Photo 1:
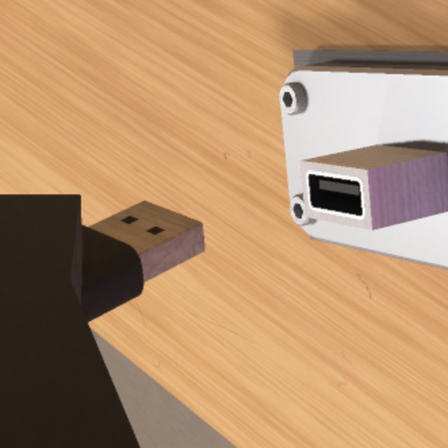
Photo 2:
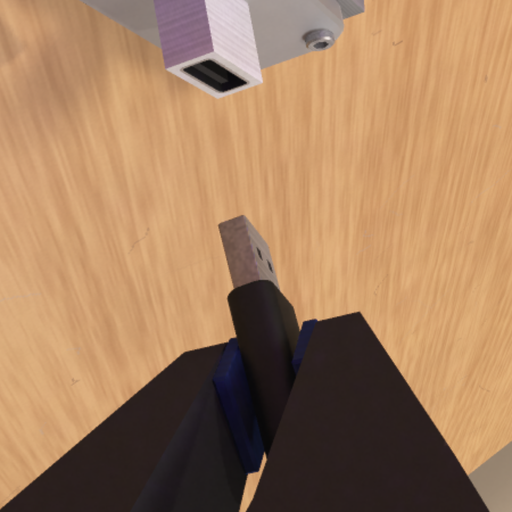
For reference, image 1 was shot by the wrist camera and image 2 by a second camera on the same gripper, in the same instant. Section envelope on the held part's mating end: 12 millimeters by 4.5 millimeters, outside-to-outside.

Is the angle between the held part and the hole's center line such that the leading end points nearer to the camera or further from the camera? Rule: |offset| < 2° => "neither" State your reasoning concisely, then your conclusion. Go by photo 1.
If it were straight, the held part would be seen about 62° from end-on
It's seen about 55° from end-on
Its back end leans 62 - 55 = 7° nearer to the camera, so its leading end points further from the camera
Answer: further
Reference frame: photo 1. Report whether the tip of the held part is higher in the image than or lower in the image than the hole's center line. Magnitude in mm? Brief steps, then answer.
Leading end at [175, 224], hole at [334, 194]
Gap along the axis ≈ 26.7 mm
Pushed straight in, it lands at [331, 189]
Its miss has a component of 5.4 px toward the top of the picture
Scale that way ≈ 6.78 px/mm
Offset = 5.4 / 6.78 = 0.8 mm
Answer: higher, 0.8 mm
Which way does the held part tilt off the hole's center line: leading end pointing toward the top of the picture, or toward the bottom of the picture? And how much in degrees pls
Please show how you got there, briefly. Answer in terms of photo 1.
Leading end at [175, 224]
10 mm back along its center line: [119, 252]
If it were straight, that would be at [110, 239]
The difference has a component of 14.4 px toward the bottom of the picture
At about 7.49 px/mm, that's 14.4 / 7.49 = 1.9 mm
Its back end leans asin(1.9 / 10) = 11° that way, so its leading end points toward the top of the picture
Answer: up, 11°
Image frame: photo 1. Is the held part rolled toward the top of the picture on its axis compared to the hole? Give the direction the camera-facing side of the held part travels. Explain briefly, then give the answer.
Across its leading end, its midline runs from [173, 210] to [176, 239]
Matched to the hole, that would run from [171, 209] to [179, 239]
So it's rolled about 12° toward the bottom of the picture
Answer: no
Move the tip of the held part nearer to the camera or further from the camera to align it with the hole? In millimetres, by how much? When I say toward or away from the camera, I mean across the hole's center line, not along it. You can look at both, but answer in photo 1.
nearer, 0.7 mm
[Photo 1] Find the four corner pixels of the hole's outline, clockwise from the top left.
[307, 173], [360, 181], [363, 216], [311, 206]
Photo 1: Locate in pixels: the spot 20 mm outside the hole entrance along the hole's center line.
[220, 220]
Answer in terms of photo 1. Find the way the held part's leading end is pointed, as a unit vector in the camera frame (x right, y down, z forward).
[0.73, -0.34, 0.59]
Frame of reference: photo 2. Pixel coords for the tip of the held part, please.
[243, 234]
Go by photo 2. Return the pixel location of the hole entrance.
[215, 76]
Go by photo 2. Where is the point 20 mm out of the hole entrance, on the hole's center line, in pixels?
[236, 192]
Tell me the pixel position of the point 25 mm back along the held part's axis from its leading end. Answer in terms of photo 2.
[280, 376]
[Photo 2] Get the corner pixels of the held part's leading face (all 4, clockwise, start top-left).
[216, 223], [244, 213], [268, 244], [242, 253]
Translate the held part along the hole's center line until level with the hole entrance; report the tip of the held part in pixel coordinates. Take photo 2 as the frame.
[215, 79]
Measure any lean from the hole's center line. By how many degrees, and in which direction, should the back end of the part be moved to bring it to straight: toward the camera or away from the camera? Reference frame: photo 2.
13°, away from the camera
